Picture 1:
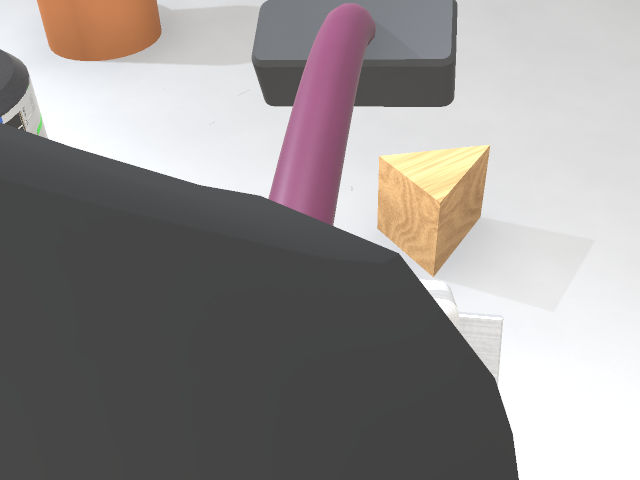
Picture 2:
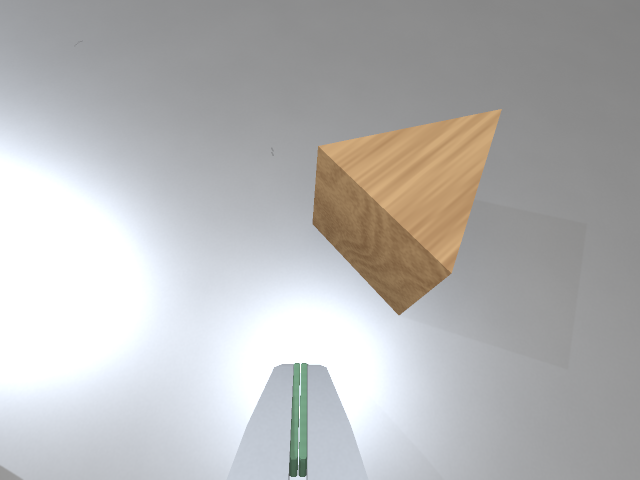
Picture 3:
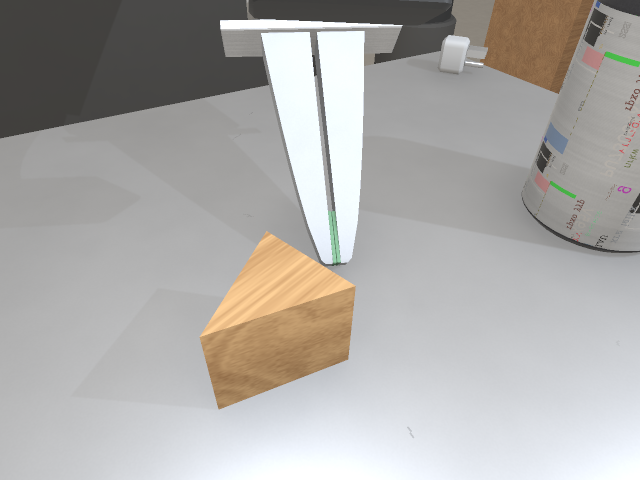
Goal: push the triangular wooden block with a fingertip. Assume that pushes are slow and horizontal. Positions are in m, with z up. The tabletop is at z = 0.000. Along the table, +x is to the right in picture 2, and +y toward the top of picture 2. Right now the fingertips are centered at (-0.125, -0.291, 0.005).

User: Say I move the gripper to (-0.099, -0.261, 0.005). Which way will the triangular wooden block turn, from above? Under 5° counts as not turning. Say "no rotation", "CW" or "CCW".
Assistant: CCW
